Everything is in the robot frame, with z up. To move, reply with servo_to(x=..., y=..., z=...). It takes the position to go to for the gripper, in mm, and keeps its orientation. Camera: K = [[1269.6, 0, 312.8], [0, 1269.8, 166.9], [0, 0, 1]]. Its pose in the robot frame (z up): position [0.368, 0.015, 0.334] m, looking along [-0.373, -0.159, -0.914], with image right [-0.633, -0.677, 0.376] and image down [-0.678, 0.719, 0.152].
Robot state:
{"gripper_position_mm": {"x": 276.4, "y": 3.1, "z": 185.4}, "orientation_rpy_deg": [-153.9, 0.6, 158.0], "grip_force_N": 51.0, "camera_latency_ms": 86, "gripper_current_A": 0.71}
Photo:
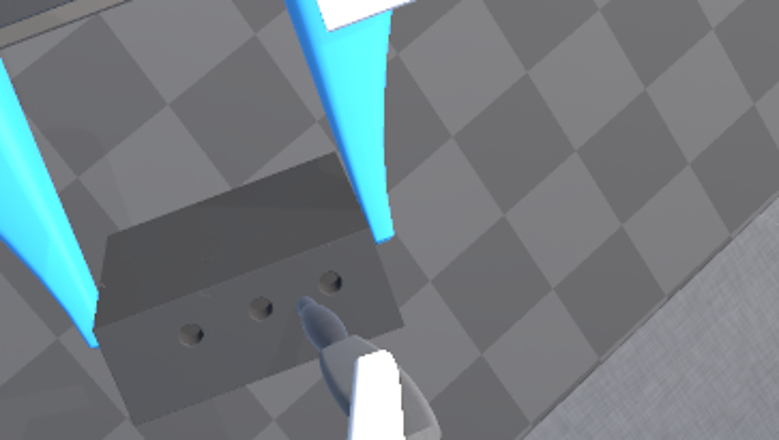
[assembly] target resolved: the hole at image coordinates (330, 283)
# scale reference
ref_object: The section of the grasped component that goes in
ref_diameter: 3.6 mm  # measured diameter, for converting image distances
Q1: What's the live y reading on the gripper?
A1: 3.1 mm
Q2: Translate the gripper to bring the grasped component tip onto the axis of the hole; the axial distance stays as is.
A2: servo_to(x=275.8, y=-2.3, z=187.1)
